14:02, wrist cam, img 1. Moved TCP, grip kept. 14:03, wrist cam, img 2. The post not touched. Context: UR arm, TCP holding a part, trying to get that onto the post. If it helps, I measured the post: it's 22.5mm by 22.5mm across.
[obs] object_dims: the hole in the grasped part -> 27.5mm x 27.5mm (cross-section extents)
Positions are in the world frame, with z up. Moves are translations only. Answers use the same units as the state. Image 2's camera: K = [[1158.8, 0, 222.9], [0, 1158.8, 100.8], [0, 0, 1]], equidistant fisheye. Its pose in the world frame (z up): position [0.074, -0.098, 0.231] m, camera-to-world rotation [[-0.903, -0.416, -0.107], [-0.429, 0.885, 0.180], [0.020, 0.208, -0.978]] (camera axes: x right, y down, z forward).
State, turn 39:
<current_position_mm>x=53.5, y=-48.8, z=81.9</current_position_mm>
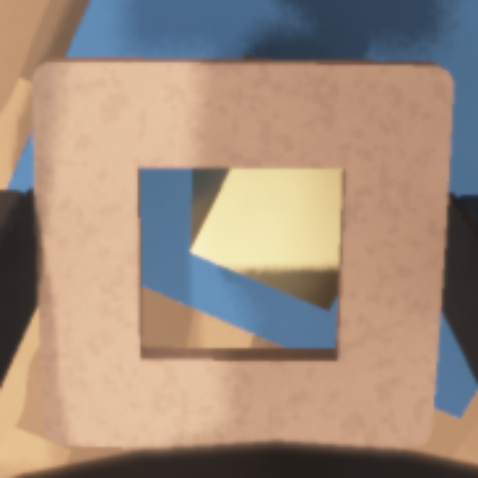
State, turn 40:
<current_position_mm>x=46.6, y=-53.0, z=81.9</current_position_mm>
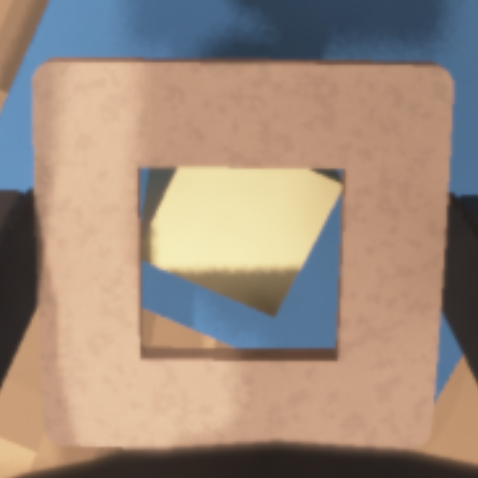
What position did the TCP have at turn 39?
x=53.5, y=-48.8, z=81.9
